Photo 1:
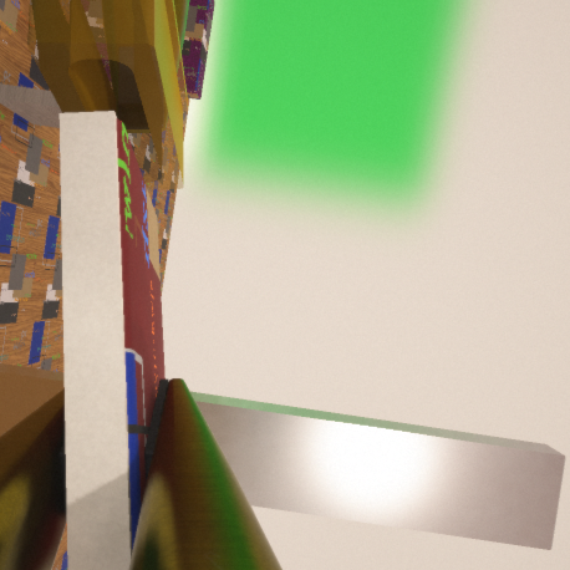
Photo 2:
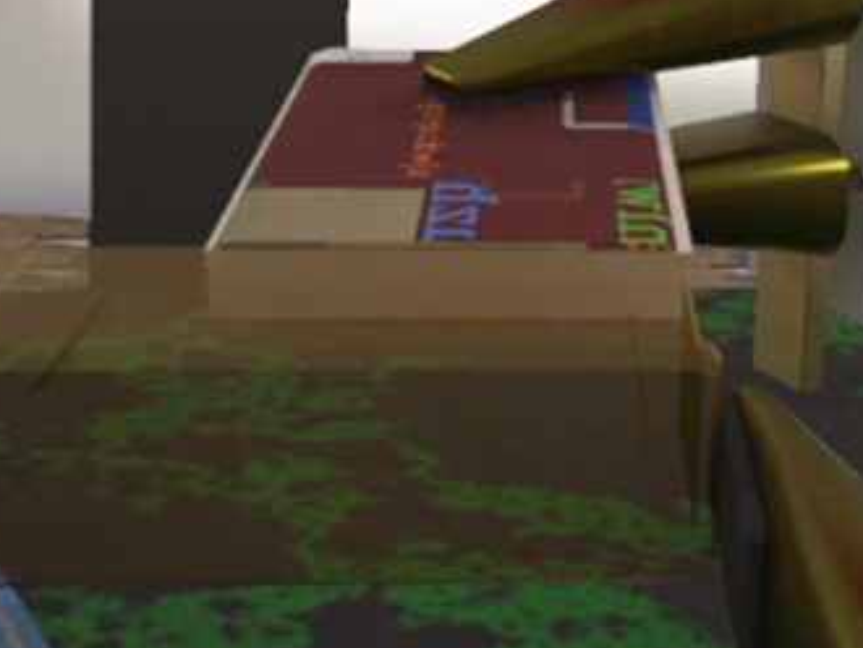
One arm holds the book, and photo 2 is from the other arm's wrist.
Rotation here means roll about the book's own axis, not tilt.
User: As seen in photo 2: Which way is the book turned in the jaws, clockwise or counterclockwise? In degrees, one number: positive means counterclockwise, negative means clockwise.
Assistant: 0

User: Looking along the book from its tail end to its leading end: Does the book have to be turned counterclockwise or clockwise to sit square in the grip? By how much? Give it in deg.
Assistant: 0 degrees
